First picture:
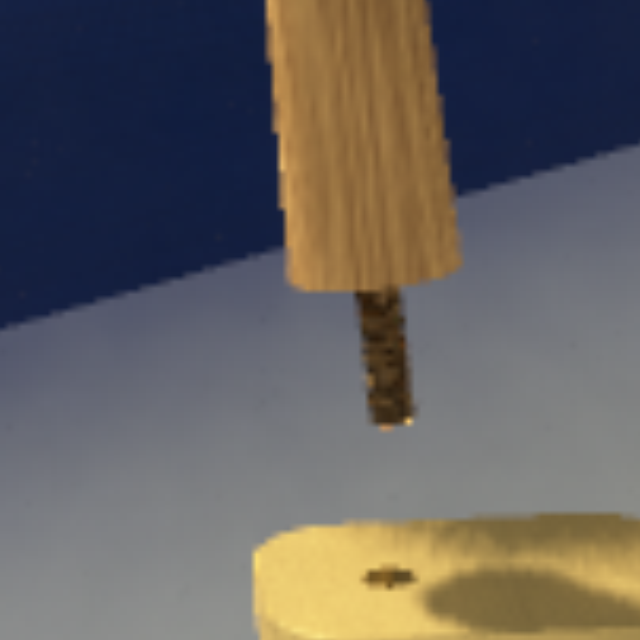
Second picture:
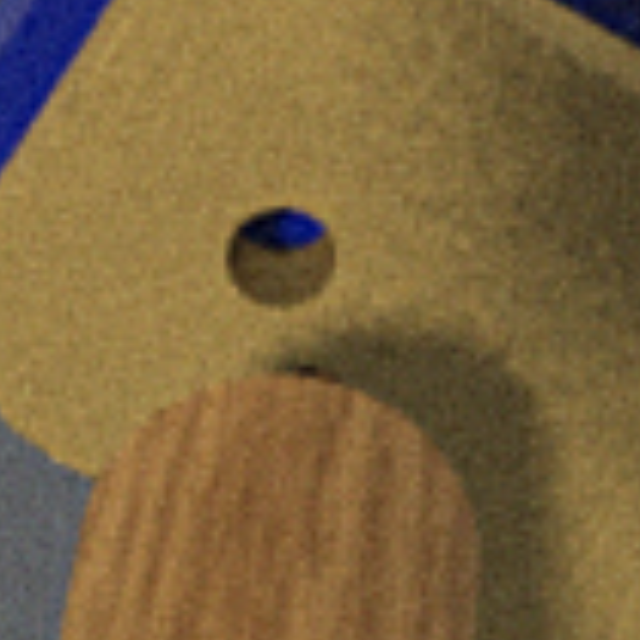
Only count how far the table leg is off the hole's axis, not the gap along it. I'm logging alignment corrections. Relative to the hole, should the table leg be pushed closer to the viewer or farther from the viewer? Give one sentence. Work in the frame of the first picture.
It should be pushed closer to the viewer.
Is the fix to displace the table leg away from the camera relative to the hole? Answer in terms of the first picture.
No
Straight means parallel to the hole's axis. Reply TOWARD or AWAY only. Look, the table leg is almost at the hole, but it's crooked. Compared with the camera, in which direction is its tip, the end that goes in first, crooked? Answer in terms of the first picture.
TOWARD
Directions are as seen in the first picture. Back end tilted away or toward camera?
away
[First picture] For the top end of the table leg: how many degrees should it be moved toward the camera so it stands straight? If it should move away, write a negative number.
+1.6°
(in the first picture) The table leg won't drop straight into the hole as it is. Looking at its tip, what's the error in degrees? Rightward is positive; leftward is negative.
+5.7°
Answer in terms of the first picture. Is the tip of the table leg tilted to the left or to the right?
The tip is tilted to the right.
